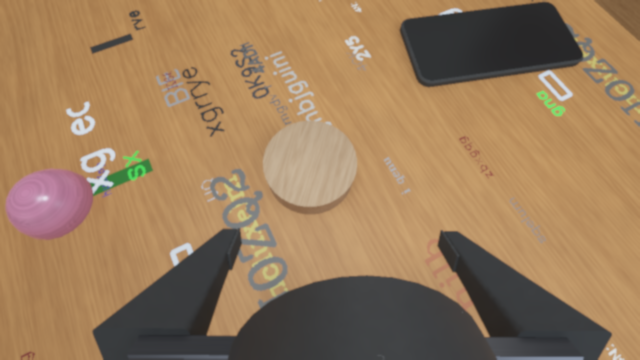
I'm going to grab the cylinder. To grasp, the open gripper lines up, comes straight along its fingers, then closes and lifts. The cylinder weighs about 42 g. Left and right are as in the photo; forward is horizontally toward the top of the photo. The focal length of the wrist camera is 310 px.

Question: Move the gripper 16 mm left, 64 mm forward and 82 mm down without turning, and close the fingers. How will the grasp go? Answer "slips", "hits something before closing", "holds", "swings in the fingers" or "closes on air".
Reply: holds
